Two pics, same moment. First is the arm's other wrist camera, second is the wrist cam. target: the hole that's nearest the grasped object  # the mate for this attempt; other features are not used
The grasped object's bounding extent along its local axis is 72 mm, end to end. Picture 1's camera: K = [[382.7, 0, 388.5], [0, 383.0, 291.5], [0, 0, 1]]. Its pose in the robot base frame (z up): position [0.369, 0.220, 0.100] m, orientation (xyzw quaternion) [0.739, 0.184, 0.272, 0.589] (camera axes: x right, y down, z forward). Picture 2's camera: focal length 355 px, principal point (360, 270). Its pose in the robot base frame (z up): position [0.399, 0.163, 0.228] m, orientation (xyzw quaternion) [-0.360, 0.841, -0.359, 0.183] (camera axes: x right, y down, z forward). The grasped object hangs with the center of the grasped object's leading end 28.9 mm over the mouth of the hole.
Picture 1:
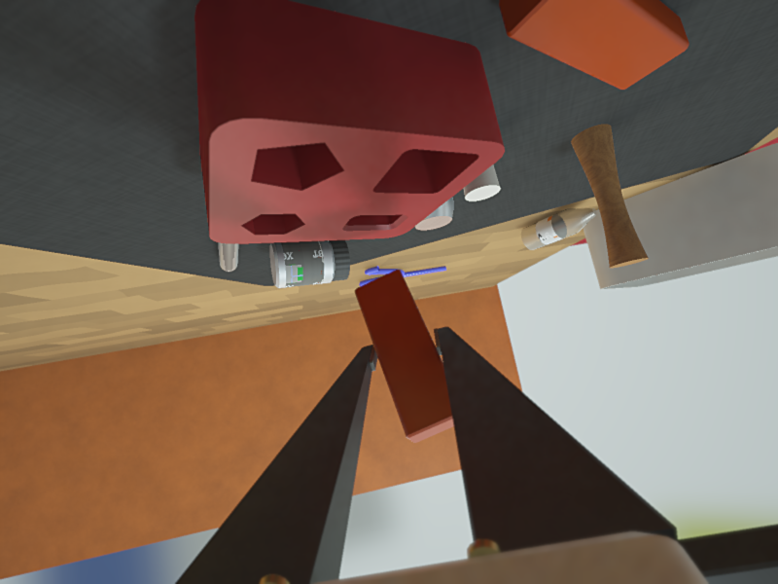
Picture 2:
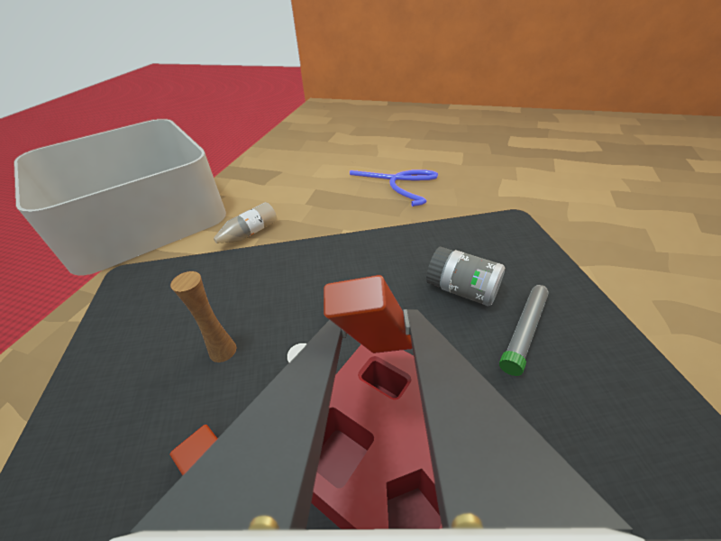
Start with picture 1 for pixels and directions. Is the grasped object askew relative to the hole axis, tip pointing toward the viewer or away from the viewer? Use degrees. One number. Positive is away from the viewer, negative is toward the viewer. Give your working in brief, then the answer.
If it were straight, the grasped object would be seen about 80° from end-on
It's seen about 56° from end-on
Its tail end leans 80 - 56 = 24° toward the viewer, so its tip points away from the viewer
So: 24
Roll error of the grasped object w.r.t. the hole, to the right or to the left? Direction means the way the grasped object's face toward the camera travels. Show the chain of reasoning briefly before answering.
Across its tip, its midline runs from (359, 295) to (401, 275)
Matched to the hole, that would run from (358, 286) to (400, 283)
So it's rolled about 35° to the left
So: left
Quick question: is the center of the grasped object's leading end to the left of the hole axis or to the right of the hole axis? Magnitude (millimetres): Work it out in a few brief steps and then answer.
Tip at (380, 285), hole at (375, 223)
Gap along the axis ≈ 28.9 mm
Pushed straight in, it lands at (369, 228)
Its miss has a component of 6.7 px to the left
Scale that way ≈ 2.05 px/mm
Offset = 6.7 / 2.05 = 3.3 mm
So: left, 3.3 mm
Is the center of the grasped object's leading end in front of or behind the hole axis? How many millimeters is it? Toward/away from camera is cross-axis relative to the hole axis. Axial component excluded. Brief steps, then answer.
Picture 1: tip at (380, 285), hole at (375, 223)
Picture 2: tip at (391, 339), hole at (384, 376)
Let g be the gap along the axis, d the offset away from picture 1's camera, and s the offset to the right in picture 1
s ≈ -3.3 mm
In picture 1 it looks 29.5 mm out along the axis: 0.94 g + 0.33 d = 29.5
In picture 2 it looks 20.2 mm out along the axis: 0.51 g + 0.85 d + 0.1 s = 20.2
Solving: g = 29.0 mm, d = 6.7 mm
So: behind, 6.7 mm
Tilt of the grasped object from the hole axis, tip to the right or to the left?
left
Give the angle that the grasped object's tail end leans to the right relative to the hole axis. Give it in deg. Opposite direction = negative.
10
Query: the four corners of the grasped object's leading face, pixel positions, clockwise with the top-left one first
(354, 288), (397, 268), (404, 281), (363, 300)
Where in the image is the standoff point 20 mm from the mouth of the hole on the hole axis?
(382, 263)
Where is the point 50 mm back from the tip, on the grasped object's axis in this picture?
(417, 377)
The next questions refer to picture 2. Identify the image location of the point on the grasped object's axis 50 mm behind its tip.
(368, 312)
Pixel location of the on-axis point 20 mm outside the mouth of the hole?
(384, 357)
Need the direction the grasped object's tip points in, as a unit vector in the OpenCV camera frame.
[0.28, 0.40, 0.87]
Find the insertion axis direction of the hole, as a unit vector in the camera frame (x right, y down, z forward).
[0.05, 0.74, 0.68]
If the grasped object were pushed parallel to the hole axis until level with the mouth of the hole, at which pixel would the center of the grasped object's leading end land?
(390, 367)
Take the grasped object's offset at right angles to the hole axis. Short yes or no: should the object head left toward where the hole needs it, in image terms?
Yes
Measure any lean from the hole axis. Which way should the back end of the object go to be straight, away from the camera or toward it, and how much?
Away from the camera, 24 degrees.
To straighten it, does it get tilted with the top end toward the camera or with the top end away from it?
Top away
